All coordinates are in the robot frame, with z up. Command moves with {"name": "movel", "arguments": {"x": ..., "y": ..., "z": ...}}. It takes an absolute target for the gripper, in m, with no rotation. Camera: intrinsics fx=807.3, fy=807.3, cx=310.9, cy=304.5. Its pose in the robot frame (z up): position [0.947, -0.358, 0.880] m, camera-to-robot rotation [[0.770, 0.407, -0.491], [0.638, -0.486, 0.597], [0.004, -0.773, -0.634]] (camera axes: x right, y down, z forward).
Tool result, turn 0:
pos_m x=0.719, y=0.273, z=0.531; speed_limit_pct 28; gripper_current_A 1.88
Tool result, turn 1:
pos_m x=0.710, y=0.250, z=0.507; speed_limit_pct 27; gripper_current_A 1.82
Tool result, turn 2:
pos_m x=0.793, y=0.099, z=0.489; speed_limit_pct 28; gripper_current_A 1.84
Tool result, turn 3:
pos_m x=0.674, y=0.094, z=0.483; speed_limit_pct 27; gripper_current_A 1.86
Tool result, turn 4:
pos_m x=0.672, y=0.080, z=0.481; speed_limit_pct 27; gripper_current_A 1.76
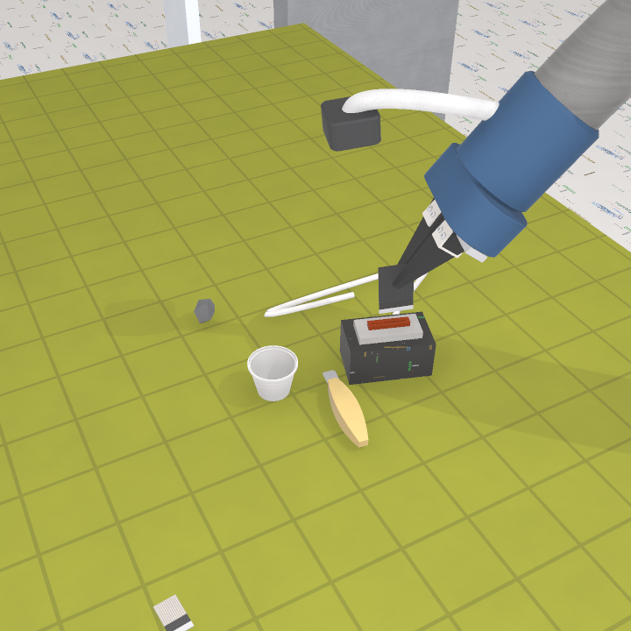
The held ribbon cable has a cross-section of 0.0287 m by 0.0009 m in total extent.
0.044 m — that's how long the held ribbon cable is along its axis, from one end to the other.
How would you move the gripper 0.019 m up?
{"name": "movel", "arguments": {"x": 0.672, "y": 0.080, "z": 0.500}}
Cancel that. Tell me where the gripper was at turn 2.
x=0.793, y=0.099, z=0.489
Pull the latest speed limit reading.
27%
